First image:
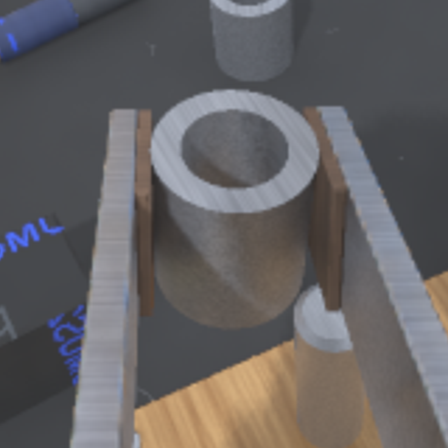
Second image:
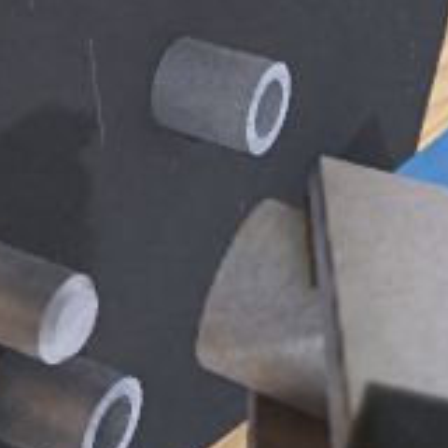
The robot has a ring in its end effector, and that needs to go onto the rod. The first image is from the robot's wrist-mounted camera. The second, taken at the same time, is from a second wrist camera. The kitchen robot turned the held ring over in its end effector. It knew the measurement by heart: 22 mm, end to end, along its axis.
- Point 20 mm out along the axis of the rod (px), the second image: (223, 380)
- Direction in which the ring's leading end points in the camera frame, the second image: [-0.90, -0.35, 0.25]
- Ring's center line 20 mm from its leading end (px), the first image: (233, 158)
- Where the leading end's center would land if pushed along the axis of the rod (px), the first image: (238, 344)
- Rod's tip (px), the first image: (332, 311)
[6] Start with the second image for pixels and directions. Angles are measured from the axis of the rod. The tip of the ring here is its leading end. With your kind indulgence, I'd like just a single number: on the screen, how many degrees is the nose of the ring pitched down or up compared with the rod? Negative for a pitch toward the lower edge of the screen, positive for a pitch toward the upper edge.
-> +3°
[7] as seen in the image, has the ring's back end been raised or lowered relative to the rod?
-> it's been lowered.
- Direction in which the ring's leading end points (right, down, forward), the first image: [0.01, 0.75, 0.66]
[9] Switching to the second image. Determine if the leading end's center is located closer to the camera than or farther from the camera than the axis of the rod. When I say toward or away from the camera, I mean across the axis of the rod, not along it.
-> Closer
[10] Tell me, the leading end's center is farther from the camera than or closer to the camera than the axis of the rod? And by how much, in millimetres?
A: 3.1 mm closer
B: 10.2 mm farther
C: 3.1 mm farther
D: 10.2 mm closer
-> D
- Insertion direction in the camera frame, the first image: [0.11, 0.69, 0.71]
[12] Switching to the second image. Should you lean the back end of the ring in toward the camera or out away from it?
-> toward
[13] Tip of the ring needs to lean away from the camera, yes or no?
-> Yes
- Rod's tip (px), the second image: (76, 322)
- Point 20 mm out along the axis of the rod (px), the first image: (334, 235)
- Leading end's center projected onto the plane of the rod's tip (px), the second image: (70, 222)
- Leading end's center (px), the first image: (228, 265)
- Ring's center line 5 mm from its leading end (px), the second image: (279, 299)
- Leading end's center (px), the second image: (236, 281)
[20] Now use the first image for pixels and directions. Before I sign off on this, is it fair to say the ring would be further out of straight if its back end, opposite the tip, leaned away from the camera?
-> Yes
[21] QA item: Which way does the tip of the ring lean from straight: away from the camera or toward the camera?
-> The tip leans 5° toward the camera.
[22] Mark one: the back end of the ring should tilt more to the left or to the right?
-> left
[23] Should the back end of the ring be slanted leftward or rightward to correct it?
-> It should be slanted leftward.
